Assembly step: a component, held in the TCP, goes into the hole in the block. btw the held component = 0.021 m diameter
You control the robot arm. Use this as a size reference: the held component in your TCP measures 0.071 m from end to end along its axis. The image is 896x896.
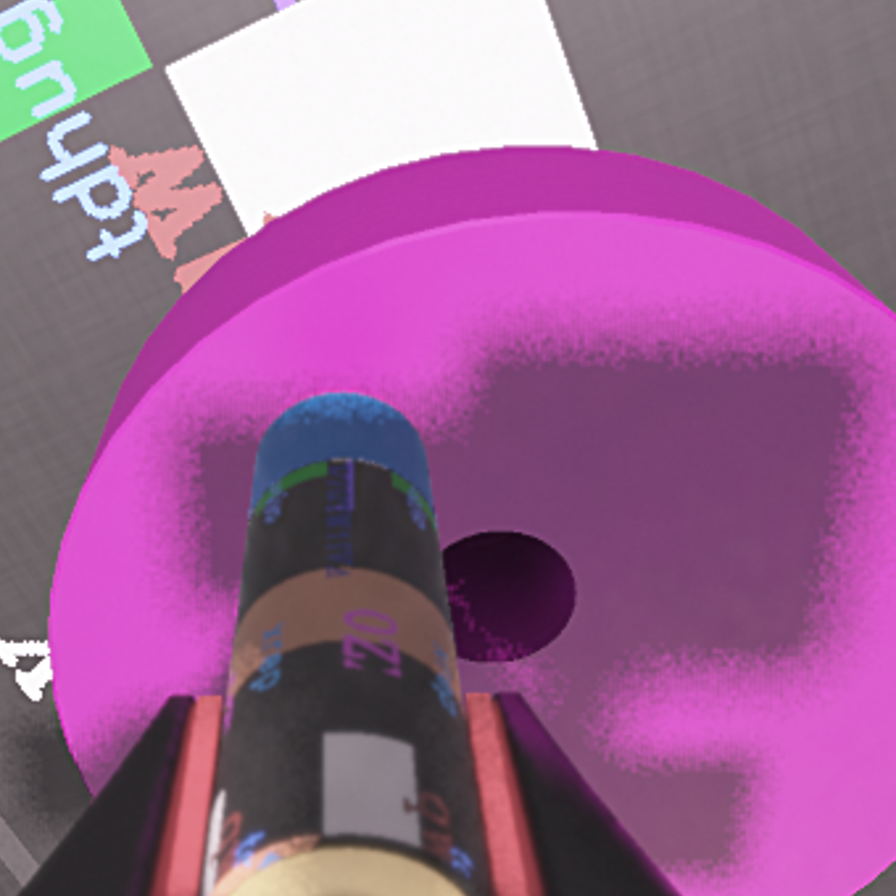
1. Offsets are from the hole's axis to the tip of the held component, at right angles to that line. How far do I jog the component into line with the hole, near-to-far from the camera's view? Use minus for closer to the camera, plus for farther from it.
+36 mm
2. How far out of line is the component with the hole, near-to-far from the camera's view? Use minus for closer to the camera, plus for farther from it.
-36 mm
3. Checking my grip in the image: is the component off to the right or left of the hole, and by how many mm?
Left, 18 mm
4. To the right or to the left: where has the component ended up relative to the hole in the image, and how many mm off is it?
To the left, 18 mm
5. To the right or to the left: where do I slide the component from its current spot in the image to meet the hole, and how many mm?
To the right, 18 mm
